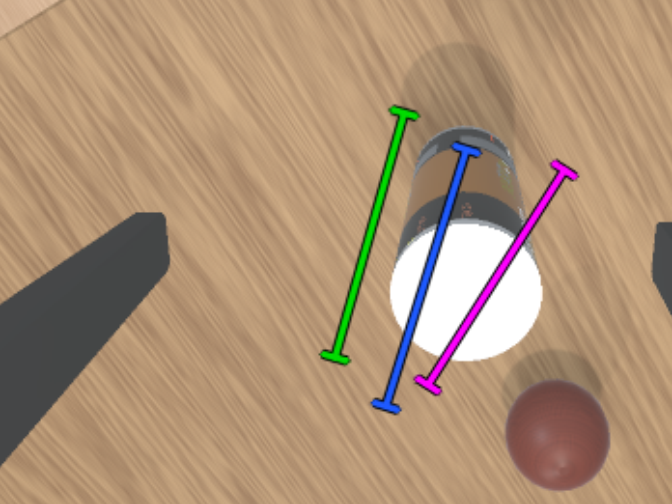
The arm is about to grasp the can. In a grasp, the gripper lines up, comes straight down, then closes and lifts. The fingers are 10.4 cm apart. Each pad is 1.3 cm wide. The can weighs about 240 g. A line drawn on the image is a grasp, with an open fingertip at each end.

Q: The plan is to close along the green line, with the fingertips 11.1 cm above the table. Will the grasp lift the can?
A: No.
